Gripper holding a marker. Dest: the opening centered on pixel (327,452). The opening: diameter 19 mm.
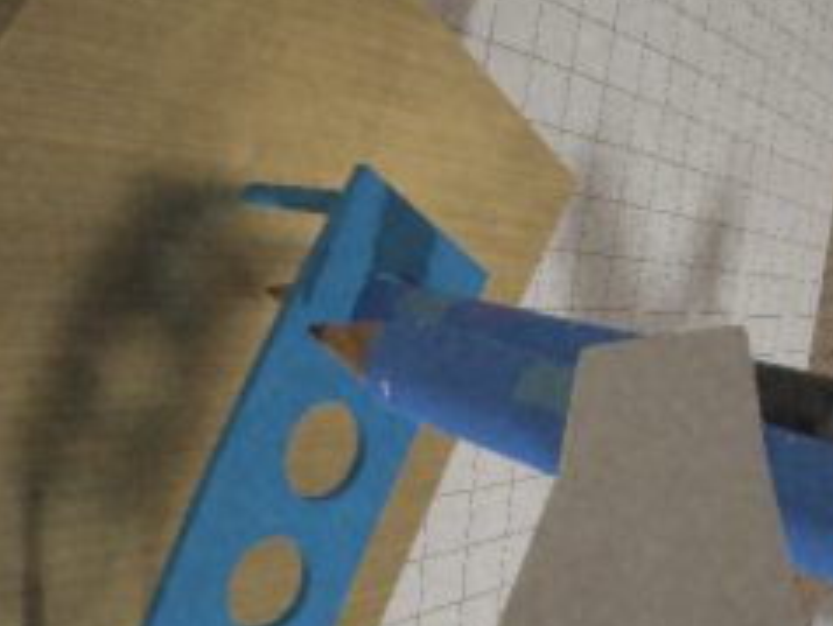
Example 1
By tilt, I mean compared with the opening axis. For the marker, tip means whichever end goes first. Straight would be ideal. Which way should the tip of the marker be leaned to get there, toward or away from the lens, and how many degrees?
Away from the lens, 3.8°
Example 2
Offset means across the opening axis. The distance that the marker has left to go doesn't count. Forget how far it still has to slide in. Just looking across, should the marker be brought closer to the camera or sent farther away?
farther away
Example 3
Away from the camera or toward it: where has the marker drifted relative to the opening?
Toward it
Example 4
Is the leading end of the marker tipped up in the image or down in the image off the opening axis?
Up
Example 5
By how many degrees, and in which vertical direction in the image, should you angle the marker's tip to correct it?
2.1° down
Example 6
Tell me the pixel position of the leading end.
(310, 328)
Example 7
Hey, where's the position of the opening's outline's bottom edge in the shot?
(311, 501)
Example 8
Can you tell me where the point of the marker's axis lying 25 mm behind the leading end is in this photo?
(411, 366)
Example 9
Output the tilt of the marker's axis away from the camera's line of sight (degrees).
40.9
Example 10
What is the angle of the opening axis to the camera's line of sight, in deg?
40.9
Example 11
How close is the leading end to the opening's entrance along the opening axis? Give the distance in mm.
3 mm
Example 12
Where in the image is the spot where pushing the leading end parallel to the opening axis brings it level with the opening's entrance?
(301, 326)
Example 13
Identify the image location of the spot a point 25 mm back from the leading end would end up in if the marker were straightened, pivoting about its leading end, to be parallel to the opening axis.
(407, 357)
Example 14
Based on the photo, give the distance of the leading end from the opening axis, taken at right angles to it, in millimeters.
25
